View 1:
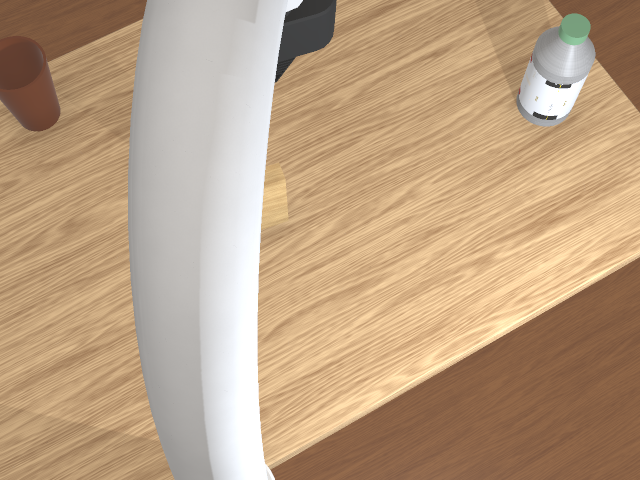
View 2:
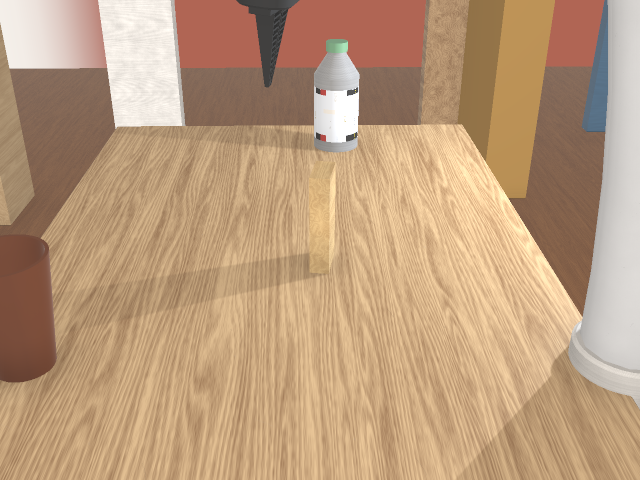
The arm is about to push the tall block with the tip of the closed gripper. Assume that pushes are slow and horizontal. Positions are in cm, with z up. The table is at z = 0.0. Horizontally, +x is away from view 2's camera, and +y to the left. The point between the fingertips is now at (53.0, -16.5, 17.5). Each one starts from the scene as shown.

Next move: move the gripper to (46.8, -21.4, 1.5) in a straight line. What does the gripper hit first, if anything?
The tall block

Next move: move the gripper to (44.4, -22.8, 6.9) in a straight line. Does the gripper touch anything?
Yes.

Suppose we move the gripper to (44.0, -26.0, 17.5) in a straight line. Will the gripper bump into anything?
No.

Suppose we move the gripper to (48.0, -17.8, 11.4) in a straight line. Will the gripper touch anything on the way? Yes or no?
No

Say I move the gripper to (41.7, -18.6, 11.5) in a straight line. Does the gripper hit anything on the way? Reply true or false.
false
